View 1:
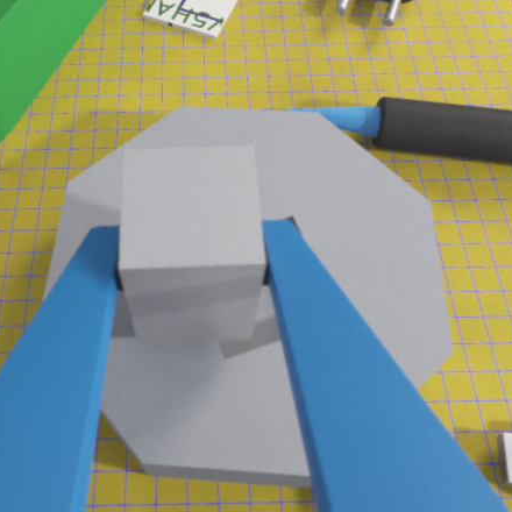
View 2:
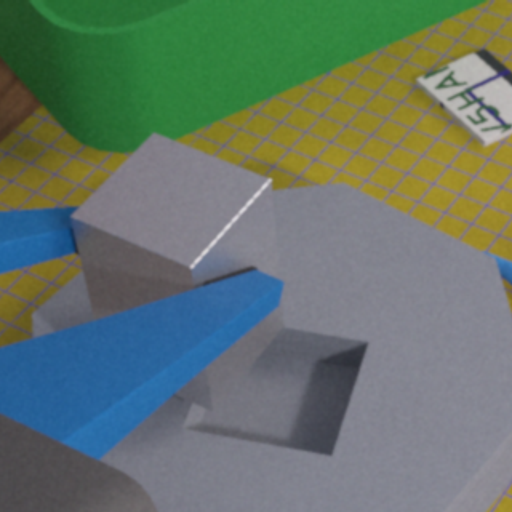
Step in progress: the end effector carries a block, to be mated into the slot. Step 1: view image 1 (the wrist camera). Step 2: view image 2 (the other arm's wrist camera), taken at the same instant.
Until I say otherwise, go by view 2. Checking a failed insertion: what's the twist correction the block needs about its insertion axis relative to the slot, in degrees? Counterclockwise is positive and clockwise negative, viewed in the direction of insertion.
16°

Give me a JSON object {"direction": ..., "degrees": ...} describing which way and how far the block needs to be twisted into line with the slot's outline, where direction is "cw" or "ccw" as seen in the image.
{"direction": "ccw", "degrees": 16}

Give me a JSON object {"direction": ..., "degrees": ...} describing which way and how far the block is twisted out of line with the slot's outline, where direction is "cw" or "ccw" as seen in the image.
{"direction": "cw", "degrees": 16}

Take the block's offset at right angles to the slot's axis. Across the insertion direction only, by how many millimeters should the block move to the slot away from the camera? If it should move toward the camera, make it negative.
-8.7 mm

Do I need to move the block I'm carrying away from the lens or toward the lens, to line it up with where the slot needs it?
I need to move it toward the lens.

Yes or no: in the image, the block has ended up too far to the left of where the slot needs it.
Yes

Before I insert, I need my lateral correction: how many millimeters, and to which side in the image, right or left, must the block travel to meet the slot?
16.9 mm, right
